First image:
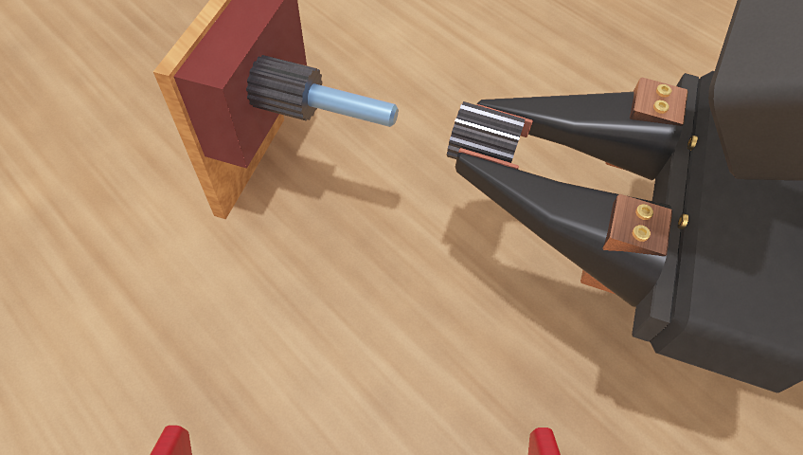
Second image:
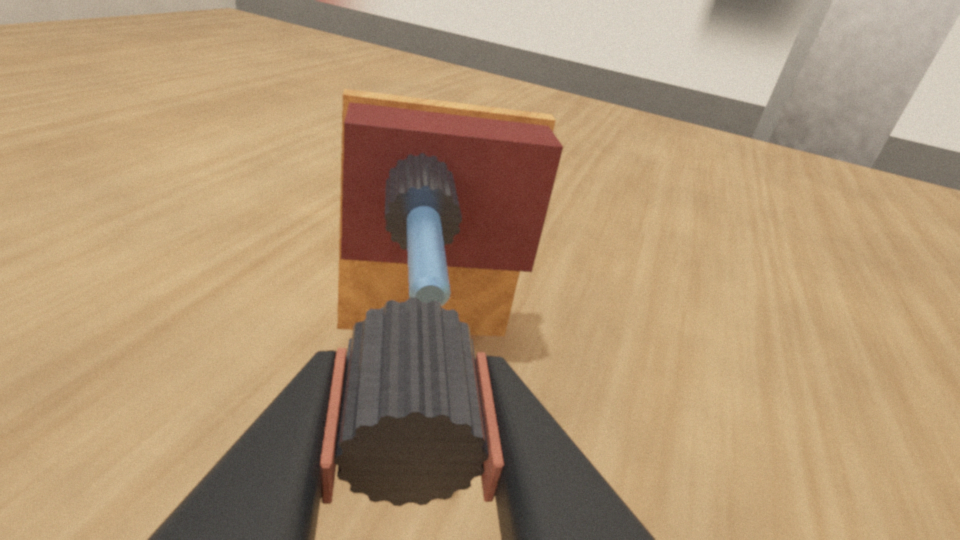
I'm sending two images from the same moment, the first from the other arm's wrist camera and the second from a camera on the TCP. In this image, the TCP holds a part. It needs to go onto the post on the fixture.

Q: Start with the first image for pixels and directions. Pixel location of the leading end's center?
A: [455, 129]
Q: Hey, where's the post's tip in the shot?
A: [395, 116]
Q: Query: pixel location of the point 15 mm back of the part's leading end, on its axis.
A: [495, 141]
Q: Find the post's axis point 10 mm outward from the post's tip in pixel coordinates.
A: [421, 123]
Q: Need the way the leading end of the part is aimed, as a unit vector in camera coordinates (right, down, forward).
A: [-0.94, -0.30, 0.13]
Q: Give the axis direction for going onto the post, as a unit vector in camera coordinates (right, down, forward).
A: [-0.95, -0.27, 0.16]
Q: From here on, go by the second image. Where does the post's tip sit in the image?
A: [430, 297]
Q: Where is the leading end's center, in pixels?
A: [411, 345]
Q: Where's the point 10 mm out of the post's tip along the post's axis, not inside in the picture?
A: [432, 326]
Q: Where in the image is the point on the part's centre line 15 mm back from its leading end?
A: [412, 418]
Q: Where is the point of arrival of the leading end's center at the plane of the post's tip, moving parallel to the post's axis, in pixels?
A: [408, 267]
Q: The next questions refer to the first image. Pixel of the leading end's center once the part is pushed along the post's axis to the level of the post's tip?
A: [391, 112]
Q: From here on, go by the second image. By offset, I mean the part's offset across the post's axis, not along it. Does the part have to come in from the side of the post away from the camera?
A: No
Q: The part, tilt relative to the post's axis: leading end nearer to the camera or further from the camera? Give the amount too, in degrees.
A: Nearer, 2 deg
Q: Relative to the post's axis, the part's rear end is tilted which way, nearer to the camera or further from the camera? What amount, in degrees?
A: Further, 2 deg
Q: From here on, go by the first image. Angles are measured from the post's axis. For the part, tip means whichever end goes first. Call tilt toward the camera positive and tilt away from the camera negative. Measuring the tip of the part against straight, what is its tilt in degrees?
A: +2°
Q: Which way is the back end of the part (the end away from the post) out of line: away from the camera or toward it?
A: Away from the camera
